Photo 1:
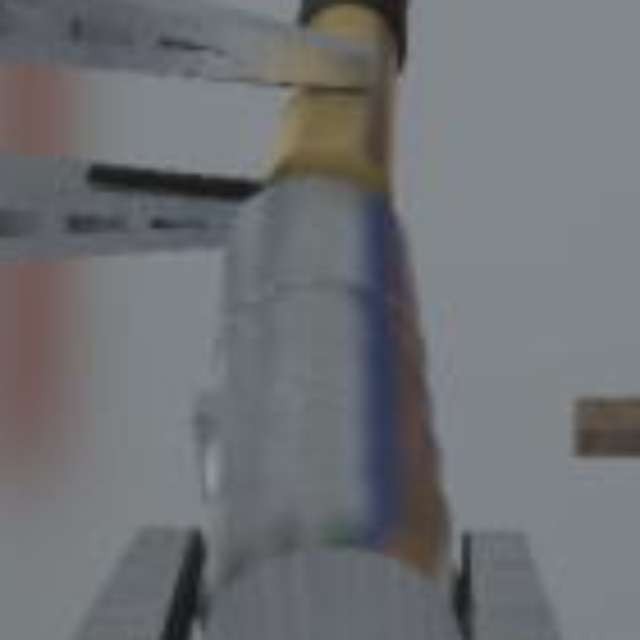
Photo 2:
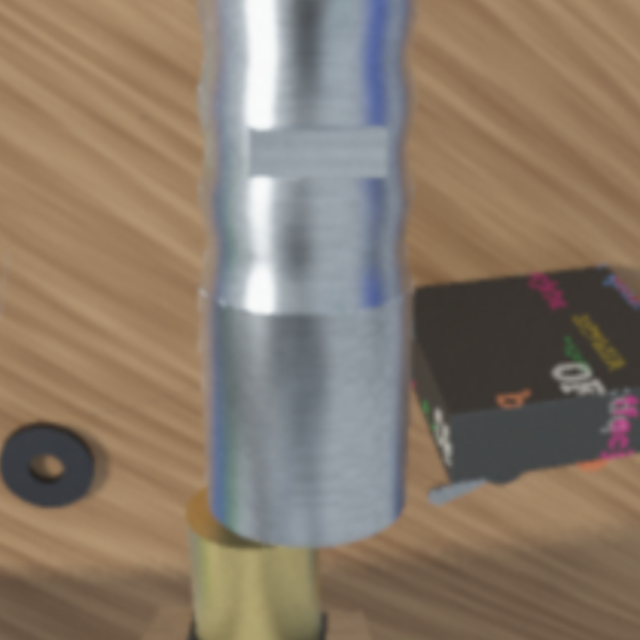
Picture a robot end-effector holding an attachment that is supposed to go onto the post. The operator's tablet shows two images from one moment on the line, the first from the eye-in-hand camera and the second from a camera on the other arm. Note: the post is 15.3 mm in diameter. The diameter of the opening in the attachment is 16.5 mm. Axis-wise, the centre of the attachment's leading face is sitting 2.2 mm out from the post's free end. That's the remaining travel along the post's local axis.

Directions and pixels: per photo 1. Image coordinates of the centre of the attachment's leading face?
(317, 258)
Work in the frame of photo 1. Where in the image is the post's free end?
(328, 203)
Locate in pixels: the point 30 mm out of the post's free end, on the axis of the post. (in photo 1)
(311, 330)
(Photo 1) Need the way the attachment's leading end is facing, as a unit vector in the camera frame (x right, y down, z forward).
[-0.10, -0.33, 0.94]
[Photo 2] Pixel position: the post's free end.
(252, 510)
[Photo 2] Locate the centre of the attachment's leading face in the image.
(306, 497)
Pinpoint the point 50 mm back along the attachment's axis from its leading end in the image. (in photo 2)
(307, 31)
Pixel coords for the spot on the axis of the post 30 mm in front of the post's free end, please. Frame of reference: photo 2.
(242, 256)
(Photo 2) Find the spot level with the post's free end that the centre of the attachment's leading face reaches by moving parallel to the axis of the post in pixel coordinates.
(307, 514)
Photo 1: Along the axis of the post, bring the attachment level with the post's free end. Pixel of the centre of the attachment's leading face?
(318, 250)
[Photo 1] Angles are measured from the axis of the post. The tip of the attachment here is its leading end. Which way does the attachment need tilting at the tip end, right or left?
Right
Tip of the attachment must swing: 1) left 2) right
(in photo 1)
2
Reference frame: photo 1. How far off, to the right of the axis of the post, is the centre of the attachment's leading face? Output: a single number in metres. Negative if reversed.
-0.0004
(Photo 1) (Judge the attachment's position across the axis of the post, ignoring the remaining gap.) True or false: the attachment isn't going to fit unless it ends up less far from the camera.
True
